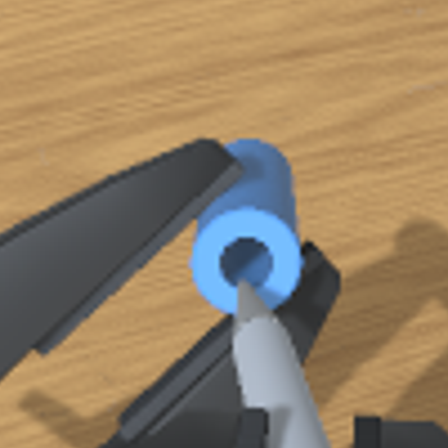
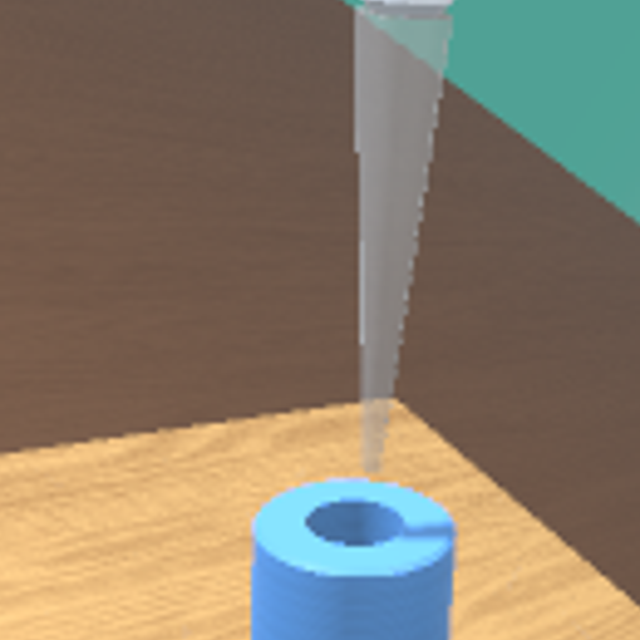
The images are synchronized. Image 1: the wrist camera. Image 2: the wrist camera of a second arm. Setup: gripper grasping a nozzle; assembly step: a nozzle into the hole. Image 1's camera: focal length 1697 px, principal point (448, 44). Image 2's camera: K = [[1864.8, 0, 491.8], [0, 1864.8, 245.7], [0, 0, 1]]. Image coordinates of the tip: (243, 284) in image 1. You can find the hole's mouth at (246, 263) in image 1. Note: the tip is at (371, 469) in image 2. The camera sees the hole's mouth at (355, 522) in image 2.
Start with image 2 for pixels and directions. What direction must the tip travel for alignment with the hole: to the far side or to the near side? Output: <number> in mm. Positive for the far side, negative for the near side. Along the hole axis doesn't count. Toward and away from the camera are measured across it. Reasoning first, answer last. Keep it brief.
Image 2: tip at (371, 469), hole at (355, 522)
Image 1: tip at (243, 284), hole at (246, 263)
Let g be the gap along the axis, d the offset away from image 2's camera, and s the offset to the right in image 2
s ≈ 0.9 mm
In image 2 it looks 3.8 mm out along the axis: 0.89 g + 0.46 d = 3.8
In image 1 it looks 2.7 mm out along the axis: 0.23 g - 0.68 d + 0.69 s = 2.7
Solving: g = 5.0 mm, d = -1.4 mm
=> 1.4
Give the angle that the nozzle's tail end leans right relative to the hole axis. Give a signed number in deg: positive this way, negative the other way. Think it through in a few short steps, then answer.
Tip at (371, 469)
30 mm back along its center line: (401, 50)
If it were straight, that would be at (392, 56)
The difference has a component of 9.1 px right
At about 15.03 px/mm, that's 9.1 / 15.03 = 0.6 mm
Its tail end leans asin(0.6 / 30) = 1° that way, so its tip points left
=> 1
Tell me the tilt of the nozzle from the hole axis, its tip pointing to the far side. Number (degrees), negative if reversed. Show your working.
If it were straight, the nozzle would be seen about 64° from end-on
It's seen about 69° from end-on
Its tail end leans 69 - 64 = 5° to the far side, so its tip points to the near side
=> -5
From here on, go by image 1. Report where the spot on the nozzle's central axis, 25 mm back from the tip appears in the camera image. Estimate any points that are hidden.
(256, 328)
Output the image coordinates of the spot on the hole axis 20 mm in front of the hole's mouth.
(245, 301)
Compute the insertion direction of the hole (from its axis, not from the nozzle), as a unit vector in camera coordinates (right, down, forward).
[-0.11, -0.11, 0.99]
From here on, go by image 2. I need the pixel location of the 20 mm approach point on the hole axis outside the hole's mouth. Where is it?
(368, 263)
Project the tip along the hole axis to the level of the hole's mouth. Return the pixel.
(368, 531)
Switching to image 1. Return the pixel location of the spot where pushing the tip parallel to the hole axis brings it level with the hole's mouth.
(243, 275)
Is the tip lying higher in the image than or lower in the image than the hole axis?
Lower
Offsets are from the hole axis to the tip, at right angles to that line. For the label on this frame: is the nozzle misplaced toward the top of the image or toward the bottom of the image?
Bottom
